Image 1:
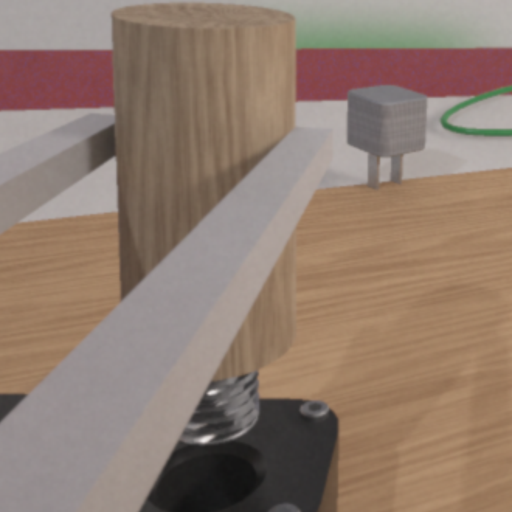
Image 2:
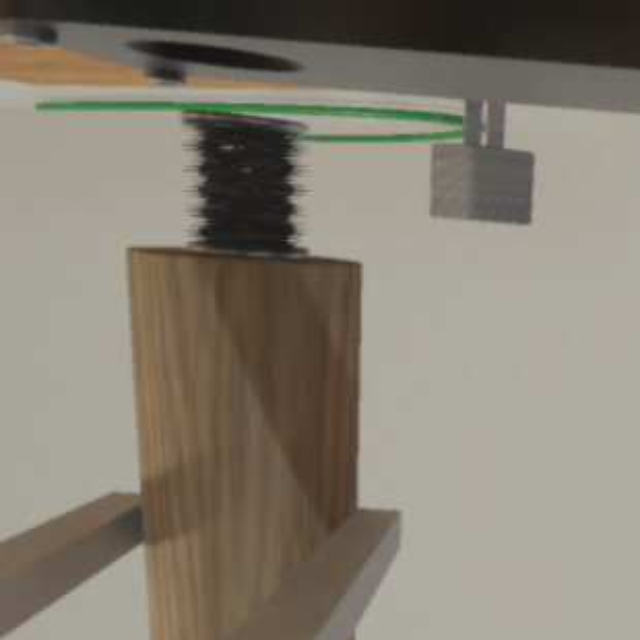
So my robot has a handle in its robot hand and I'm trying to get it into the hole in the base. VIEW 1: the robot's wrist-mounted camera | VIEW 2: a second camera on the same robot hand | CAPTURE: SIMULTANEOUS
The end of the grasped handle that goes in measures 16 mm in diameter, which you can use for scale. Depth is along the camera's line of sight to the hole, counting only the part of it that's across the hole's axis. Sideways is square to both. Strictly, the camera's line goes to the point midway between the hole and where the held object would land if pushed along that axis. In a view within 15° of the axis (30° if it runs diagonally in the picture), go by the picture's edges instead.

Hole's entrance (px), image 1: (207, 475)
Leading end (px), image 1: (213, 422)
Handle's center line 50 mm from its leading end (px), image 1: (209, 162)
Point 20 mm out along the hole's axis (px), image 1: (204, 374)
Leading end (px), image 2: (245, 118)
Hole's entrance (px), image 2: (217, 57)
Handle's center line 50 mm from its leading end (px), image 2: (253, 496)
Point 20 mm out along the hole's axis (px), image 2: (222, 229)
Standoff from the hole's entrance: 6.2 mm
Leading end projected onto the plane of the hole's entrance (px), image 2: (244, 66)
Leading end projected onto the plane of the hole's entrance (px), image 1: (214, 451)
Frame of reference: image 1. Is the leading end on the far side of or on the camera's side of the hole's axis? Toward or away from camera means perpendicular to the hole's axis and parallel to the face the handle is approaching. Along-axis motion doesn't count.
Far side
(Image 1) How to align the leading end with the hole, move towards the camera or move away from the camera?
Towards
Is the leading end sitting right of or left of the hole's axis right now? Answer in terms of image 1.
Right
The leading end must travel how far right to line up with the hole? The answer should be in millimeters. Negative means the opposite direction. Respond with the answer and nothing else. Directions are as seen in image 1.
-1.3
